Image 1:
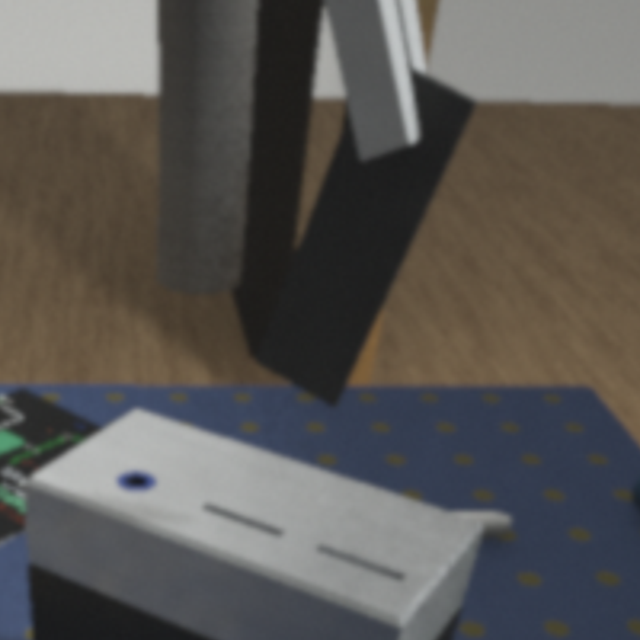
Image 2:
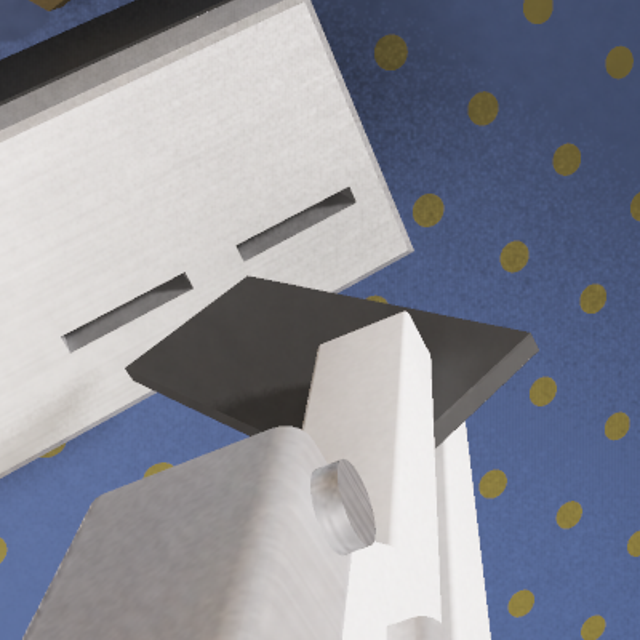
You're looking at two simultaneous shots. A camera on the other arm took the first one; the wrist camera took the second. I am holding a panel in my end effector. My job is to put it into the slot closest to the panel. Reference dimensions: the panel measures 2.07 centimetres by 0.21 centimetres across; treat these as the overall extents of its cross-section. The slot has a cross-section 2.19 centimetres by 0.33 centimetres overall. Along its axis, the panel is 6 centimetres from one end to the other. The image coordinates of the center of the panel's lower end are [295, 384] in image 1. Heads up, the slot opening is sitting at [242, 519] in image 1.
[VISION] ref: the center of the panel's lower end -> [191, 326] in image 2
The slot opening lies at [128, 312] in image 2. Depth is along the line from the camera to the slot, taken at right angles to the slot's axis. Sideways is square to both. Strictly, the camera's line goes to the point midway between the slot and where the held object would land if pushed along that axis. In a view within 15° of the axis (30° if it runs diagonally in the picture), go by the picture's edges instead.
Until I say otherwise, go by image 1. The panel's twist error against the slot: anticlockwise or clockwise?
The twist error is anticlockwise.
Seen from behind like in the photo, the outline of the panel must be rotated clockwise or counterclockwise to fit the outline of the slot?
clockwise
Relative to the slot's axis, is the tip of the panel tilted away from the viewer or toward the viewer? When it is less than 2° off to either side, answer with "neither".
away
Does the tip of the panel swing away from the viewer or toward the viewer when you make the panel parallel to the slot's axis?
toward
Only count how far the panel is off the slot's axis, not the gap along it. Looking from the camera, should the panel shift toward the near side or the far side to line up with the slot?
Near side
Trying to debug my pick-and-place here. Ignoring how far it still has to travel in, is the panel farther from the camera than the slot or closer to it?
Farther
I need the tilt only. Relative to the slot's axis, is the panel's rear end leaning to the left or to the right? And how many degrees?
right, 15.0°
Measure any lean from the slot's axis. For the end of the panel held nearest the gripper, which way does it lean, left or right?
right
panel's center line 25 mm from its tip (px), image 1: [342, 271]
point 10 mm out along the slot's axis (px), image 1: [246, 482]
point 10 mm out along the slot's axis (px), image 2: [138, 332]
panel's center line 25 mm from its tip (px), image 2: [278, 354]
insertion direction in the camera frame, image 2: [-0.39, -0.22, 0.89]
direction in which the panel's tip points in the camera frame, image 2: [-0.57, -0.03, 0.82]
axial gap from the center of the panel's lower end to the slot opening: 33 mm
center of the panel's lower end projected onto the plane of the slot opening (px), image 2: [149, 261]
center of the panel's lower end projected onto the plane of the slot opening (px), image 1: [278, 517]
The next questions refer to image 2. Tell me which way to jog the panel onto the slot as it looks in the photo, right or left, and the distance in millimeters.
Left, 7 millimeters
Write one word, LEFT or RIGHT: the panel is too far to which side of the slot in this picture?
RIGHT
